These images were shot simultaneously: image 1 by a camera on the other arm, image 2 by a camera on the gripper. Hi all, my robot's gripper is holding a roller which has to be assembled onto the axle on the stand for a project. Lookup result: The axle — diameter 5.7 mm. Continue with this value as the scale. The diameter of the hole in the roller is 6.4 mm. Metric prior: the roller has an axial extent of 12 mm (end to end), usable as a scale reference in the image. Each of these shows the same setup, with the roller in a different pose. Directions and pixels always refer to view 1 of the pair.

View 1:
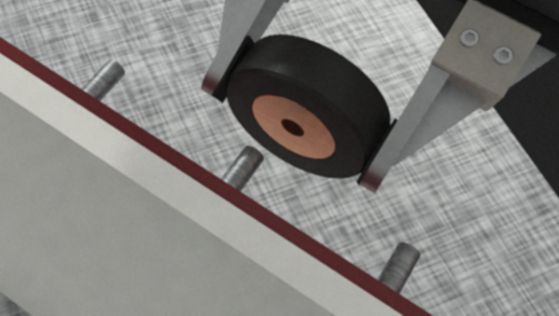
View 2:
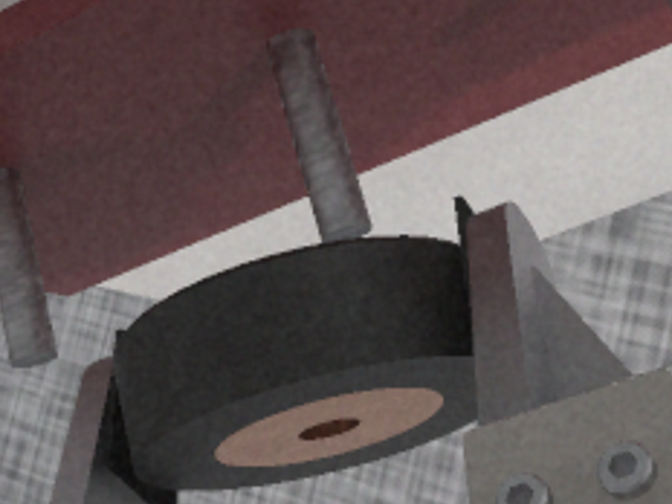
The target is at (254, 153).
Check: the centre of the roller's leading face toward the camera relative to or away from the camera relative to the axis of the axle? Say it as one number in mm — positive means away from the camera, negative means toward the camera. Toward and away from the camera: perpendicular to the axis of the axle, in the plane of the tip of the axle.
-7.5
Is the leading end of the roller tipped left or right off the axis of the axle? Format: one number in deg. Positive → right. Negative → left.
1.7
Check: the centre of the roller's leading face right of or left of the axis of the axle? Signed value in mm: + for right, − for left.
3.8

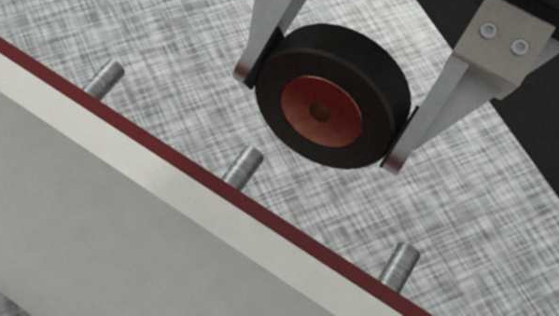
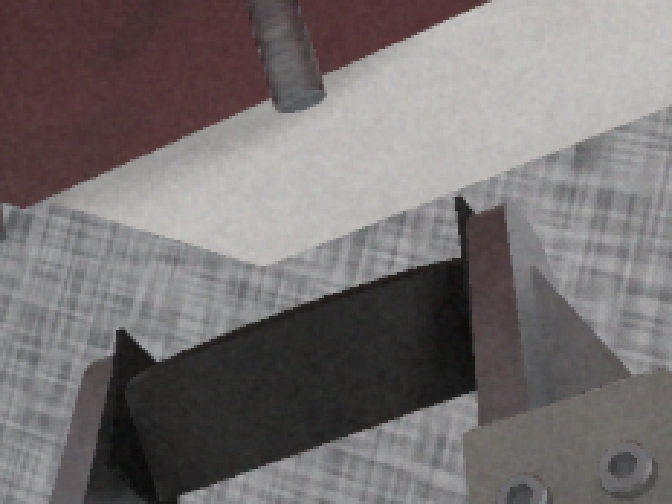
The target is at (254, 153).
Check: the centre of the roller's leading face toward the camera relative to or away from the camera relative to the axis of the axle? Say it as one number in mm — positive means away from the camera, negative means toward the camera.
1.0
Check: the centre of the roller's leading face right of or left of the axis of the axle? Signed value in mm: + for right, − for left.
7.4

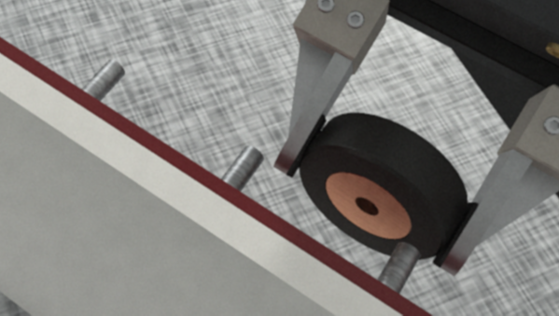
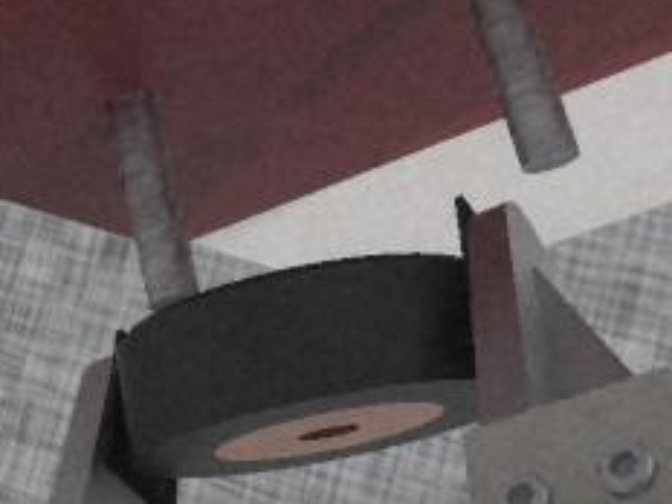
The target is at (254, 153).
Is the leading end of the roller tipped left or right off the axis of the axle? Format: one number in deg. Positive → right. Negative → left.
-2.3
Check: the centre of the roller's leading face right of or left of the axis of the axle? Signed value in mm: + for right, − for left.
29.5
